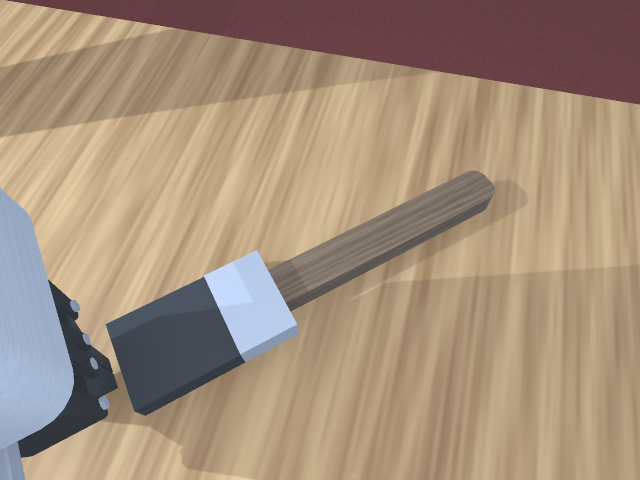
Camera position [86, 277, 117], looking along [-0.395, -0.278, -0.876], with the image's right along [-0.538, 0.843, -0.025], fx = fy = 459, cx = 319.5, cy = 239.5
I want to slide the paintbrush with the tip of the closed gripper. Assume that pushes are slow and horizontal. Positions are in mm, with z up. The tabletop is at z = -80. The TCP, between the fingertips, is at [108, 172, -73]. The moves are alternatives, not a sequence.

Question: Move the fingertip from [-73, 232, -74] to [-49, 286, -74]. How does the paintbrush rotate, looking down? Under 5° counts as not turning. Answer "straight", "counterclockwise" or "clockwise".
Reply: clockwise

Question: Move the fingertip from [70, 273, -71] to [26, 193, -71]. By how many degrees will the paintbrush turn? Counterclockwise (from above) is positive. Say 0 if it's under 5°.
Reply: -26

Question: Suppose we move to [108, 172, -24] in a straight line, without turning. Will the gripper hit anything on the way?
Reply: No

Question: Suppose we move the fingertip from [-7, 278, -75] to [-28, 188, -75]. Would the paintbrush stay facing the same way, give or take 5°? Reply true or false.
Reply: false

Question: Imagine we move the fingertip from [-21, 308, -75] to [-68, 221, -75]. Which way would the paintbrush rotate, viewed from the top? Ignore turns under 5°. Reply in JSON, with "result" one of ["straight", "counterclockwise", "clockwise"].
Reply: {"result": "counterclockwise"}

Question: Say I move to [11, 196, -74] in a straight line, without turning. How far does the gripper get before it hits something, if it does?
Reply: About 4 mm

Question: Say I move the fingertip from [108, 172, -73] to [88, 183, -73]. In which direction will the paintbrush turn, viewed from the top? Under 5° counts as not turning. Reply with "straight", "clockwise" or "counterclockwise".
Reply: straight

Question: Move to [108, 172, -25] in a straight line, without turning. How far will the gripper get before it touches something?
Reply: All the way

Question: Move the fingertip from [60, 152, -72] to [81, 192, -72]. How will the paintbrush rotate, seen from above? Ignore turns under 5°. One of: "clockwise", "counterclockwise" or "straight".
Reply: counterclockwise

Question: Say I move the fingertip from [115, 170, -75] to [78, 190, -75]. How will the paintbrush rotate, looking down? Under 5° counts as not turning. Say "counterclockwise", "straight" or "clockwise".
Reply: straight

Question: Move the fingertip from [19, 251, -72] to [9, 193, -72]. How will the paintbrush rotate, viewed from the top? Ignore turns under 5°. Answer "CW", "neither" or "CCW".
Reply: CCW

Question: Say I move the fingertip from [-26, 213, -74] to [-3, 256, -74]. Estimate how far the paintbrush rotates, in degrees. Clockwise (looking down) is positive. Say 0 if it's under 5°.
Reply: 24

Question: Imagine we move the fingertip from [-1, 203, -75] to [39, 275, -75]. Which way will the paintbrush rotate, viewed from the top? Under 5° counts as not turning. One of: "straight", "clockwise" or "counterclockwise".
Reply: clockwise
